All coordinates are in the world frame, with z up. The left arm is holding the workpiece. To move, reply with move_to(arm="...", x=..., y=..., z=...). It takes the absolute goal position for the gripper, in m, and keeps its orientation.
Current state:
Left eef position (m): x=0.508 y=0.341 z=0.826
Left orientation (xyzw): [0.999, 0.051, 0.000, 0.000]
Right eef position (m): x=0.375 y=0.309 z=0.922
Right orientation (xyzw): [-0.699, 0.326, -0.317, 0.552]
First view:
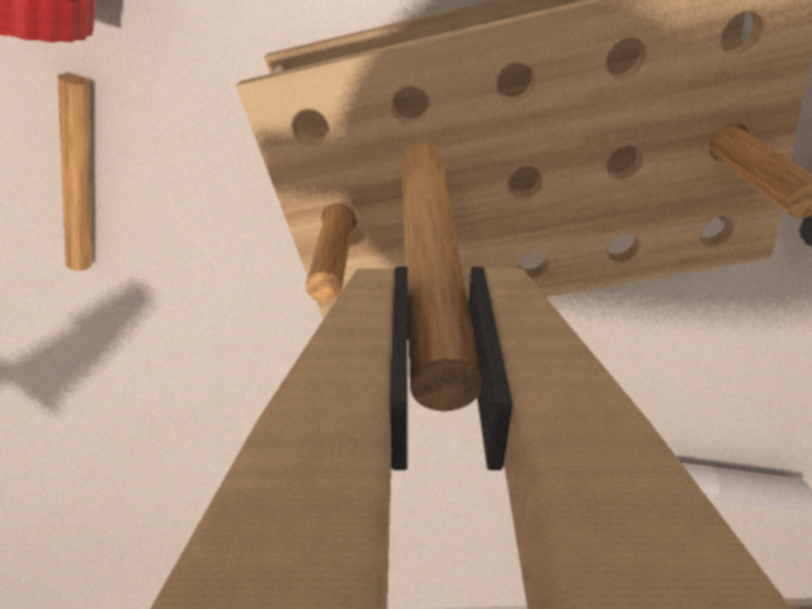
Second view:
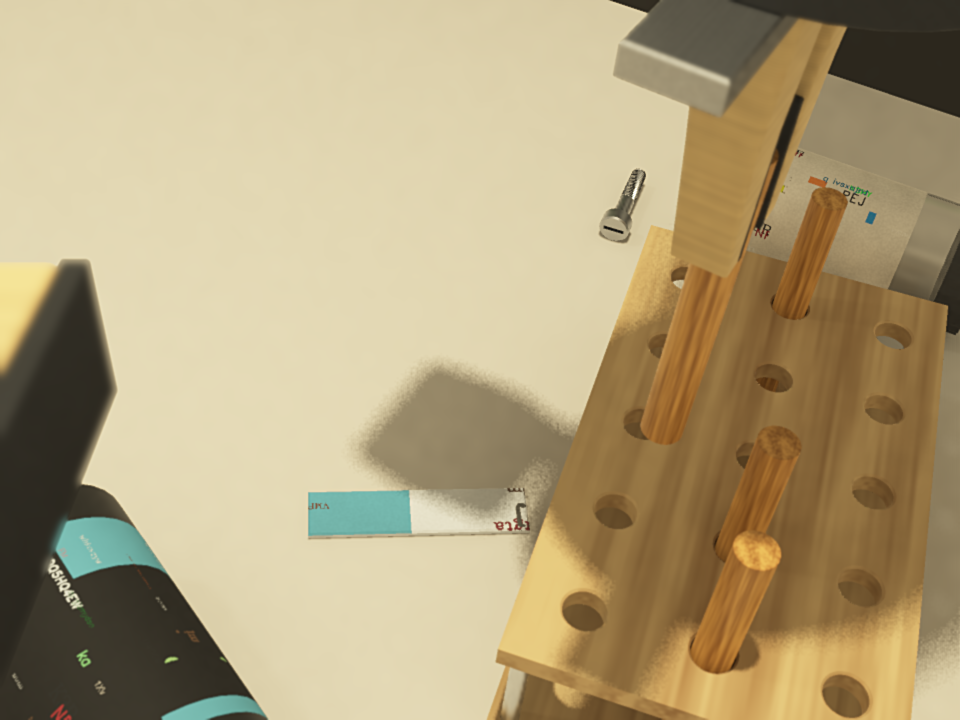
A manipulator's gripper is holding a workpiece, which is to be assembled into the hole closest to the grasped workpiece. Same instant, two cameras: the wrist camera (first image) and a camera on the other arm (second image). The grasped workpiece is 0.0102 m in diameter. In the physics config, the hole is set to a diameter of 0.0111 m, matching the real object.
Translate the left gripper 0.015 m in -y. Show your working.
Now at x=0.508 y=0.341 z=0.826
Move by x=0.000 y=-0.015 z=0.000
x: 0.508 + 0.000 = 0.508
y: 0.341 - 0.015 = 0.326
z: 0.826 + 0.000 = 0.826
Answer: move_to(arm="left", x=0.508, y=0.326, z=0.826)
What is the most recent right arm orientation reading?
[-0.699, 0.326, -0.317, 0.552]
